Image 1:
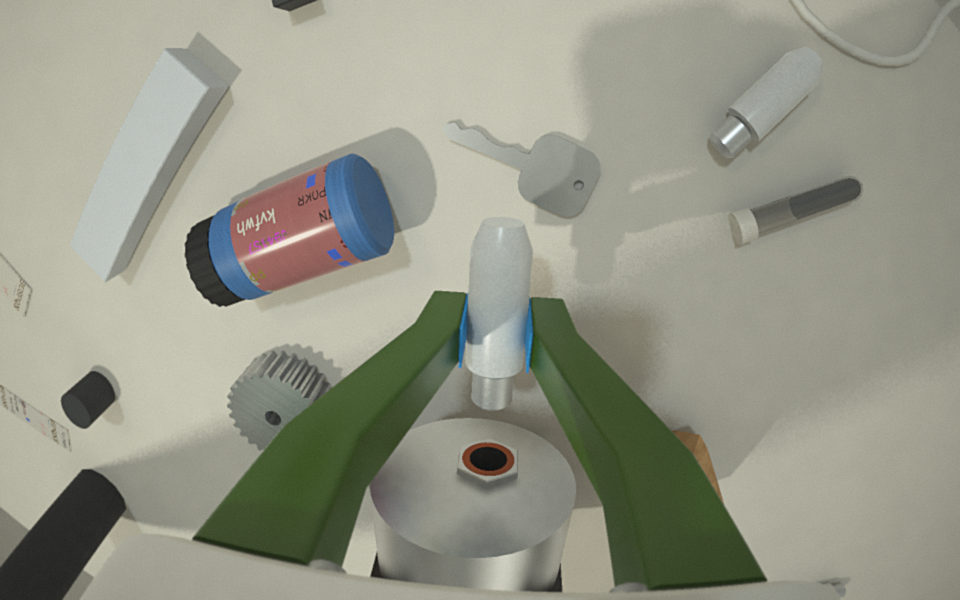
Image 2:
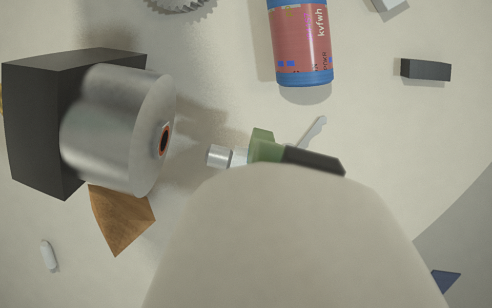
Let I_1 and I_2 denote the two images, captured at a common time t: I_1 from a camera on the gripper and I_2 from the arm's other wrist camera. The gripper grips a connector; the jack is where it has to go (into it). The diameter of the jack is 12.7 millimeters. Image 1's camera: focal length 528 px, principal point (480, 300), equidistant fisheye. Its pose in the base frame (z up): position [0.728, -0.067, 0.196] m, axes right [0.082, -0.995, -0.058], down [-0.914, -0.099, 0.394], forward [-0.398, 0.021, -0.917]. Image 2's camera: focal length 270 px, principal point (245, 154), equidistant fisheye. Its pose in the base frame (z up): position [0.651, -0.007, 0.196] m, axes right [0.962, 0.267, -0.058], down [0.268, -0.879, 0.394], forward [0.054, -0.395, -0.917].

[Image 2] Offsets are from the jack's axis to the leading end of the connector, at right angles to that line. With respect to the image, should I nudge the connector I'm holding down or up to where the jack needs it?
up

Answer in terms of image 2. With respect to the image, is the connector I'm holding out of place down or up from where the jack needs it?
down

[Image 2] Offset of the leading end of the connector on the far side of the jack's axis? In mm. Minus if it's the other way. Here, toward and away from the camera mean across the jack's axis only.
-3.9
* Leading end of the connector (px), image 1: (491, 403)
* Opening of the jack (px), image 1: (488, 458)
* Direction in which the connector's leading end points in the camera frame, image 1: [-0.05, 0.92, 0.40]
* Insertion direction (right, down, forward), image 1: [-0.05, 0.92, 0.40]
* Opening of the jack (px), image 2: (164, 140)
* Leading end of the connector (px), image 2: (206, 154)
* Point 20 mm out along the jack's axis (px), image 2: (197, 149)
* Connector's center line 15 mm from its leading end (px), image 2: (233, 160)
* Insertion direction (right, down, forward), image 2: [-0.97, -0.24, -0.04]
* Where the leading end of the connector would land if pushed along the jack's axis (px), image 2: (161, 142)
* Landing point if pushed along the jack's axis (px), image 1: (486, 466)
